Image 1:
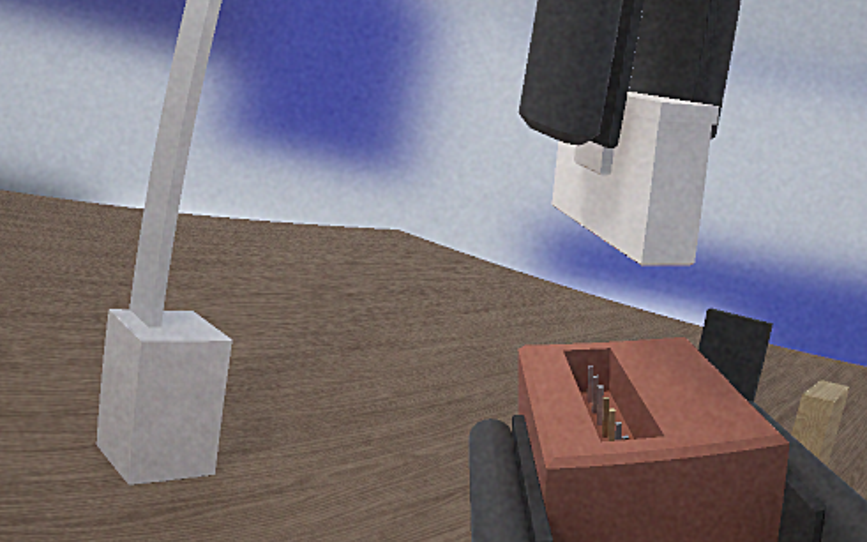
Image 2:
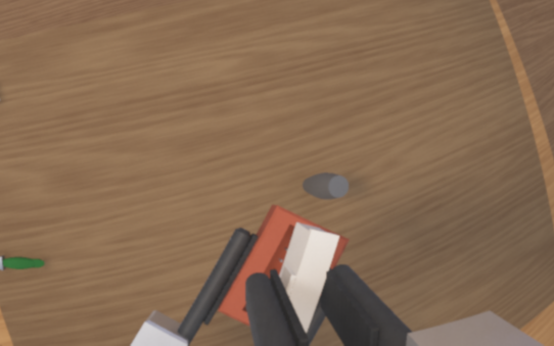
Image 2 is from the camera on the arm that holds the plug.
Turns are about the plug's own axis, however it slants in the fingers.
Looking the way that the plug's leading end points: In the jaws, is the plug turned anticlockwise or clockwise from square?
clockwise
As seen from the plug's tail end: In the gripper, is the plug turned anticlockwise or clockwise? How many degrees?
19° clockwise
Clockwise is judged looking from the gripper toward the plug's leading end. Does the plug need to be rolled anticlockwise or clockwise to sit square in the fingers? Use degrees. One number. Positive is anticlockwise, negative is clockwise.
19
